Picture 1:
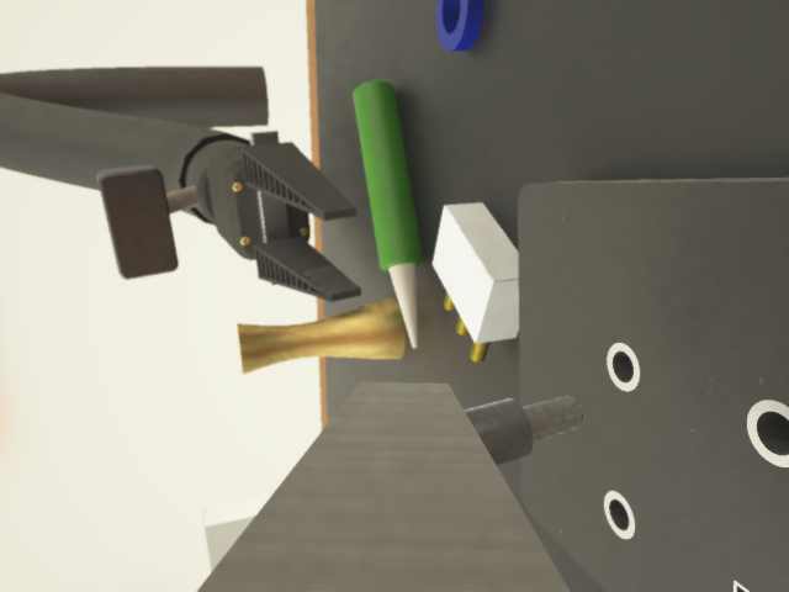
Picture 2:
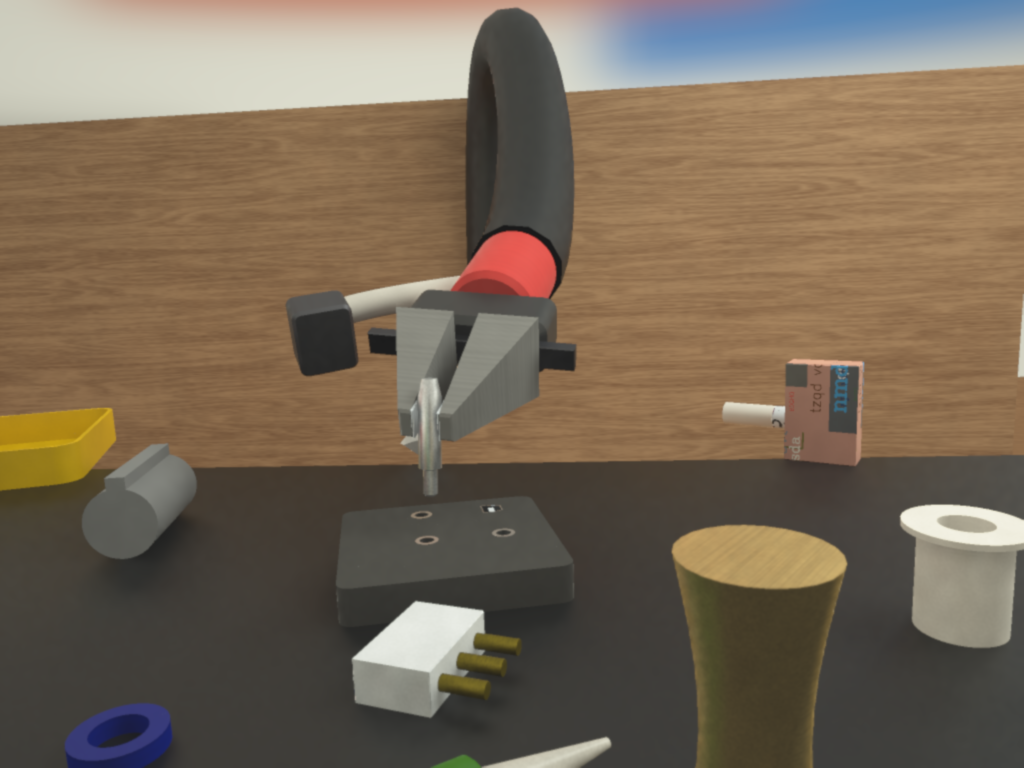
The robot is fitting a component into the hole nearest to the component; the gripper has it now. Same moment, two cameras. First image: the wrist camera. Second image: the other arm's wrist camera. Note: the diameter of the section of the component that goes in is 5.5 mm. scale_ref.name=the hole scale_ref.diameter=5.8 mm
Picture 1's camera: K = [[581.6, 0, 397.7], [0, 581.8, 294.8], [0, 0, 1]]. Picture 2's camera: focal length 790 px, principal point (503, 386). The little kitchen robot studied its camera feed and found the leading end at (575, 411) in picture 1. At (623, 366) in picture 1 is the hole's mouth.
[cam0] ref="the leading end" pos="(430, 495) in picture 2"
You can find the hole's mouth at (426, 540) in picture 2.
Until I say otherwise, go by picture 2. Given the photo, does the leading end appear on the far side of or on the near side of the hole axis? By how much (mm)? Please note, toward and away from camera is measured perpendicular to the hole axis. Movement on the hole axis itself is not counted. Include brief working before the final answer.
Picture 2: leading end at (430, 495), hole at (426, 540)
Picture 1: leading end at (575, 411), hole at (623, 366)
Let g be the gap along the axis, d the offset away from picture 2's camera, and s the offset to the right in picture 2
s ≈ 2.4 mm
In picture 2 it looks 16.9 mm out along the axis: 0.94 g + 0.35 d = 16.9
In picture 1 it looks 8.7 mm out along the axis: 0.8 g - 0.54 d + 0.27 s = 8.7
Solving: g = 15.2 mm, d = 7.6 mm
=> Far side, 7.6 mm

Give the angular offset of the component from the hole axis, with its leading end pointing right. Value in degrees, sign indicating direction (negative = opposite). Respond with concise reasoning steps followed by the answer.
Leading end at (430, 495)
30 mm back along its center line: (429, 418)
If it were straight, that would be at (426, 419)
The difference has a component of 3.7 px right
At about 2.64 px/mm, that's 3.7 / 2.64 = 1.4 mm
Its tail end leans asin(1.4 / 30) = 3° that way, so its leading end points left
=> -3

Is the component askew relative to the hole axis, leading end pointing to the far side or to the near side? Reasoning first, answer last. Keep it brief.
If it were straight, the component would be seen about 73° from end-on
It's seen about 76° from end-on
Its tail end leans 76 - 73 = 3° to the far side, so its leading end points to the near side
=> Near side
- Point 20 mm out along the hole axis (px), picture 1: (524, 384)
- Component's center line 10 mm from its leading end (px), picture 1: (522, 425)
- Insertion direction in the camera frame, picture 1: [0.95, -0.11, 0.29]
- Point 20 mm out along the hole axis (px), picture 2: (423, 489)
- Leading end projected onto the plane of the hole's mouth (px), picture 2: (432, 532)
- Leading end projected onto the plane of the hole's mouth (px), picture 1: (652, 396)

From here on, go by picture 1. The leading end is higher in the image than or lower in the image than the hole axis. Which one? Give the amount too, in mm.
Lower, 5.8 mm

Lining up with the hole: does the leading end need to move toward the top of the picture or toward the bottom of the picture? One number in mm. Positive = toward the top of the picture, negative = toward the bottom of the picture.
+5.8
